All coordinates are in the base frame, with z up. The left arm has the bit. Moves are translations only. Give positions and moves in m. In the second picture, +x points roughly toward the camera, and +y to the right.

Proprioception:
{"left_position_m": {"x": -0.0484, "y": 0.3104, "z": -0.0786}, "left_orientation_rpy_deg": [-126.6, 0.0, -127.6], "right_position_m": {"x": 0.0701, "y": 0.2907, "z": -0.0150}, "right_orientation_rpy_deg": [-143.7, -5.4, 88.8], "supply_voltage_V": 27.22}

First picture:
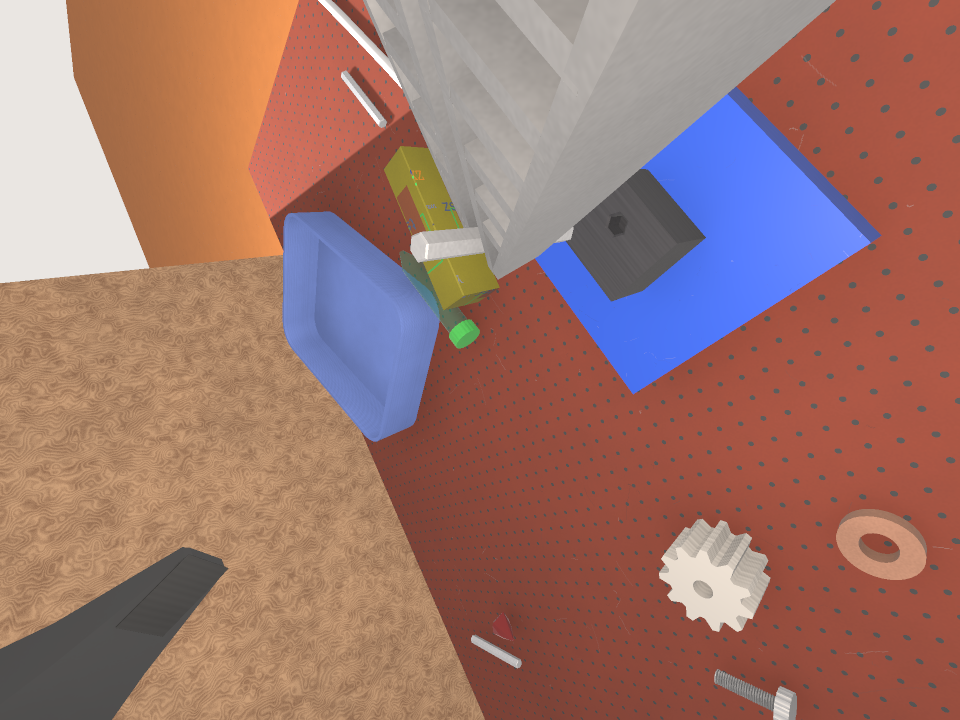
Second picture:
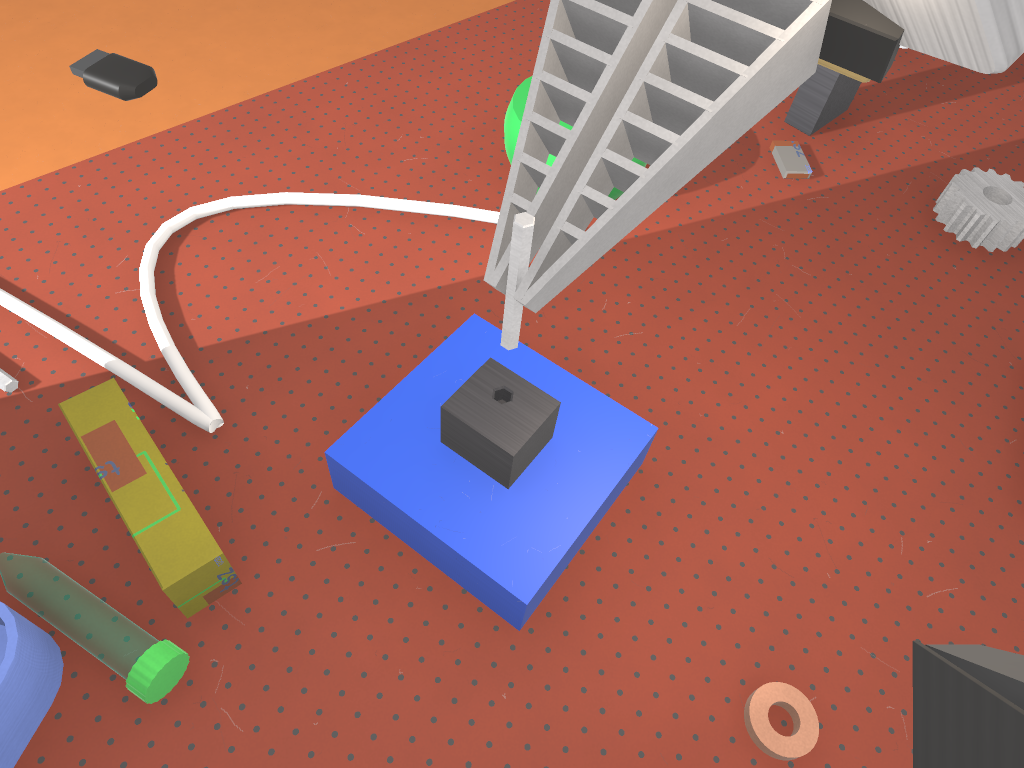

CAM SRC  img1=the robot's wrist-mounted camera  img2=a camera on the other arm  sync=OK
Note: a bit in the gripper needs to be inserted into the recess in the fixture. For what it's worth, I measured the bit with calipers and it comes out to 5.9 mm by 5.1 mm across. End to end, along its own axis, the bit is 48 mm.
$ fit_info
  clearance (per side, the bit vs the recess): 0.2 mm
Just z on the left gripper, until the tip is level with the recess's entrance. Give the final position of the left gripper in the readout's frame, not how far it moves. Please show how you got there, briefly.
Now at {"x": -0.0484, "y": 0.3104, "z": -0.0786}
Move by {"x": 0.0000, "y": 0.0000, "z": -0.0270}
x: -0.0484 + 0.0000 = -0.0484
y: 0.3104 + 0.0000 = 0.3104
z: -0.0786 - 0.0270 = -0.1056
=> {"x": -0.0484, "y": 0.3104, "z": -0.1056}
